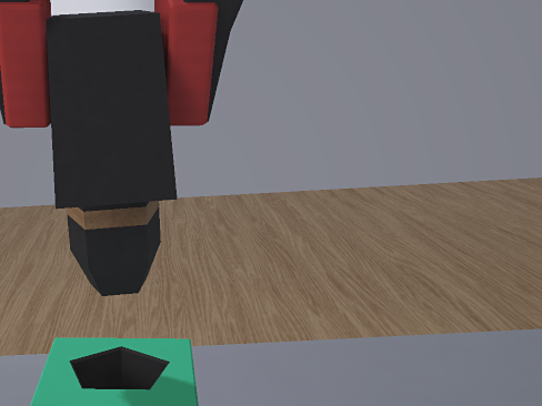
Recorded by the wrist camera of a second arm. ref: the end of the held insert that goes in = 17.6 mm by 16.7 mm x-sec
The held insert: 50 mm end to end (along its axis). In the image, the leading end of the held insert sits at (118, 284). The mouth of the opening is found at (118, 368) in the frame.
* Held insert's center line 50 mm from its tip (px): (99, 16)
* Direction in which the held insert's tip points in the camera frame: [0.06, 0.95, 0.30]
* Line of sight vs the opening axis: 64 degrees
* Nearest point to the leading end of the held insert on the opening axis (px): (118, 291)
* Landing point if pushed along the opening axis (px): (119, 360)
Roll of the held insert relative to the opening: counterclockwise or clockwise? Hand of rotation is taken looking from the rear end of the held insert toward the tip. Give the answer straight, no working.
Counterclockwise
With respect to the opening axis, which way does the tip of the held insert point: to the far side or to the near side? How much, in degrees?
Far side, 5 degrees
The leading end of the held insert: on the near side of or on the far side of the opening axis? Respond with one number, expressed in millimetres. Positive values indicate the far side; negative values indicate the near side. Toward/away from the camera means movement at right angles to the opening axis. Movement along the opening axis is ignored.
4
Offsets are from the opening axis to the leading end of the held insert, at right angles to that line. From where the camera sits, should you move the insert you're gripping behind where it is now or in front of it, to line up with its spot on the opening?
In front
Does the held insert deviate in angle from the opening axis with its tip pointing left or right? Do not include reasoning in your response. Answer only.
Right
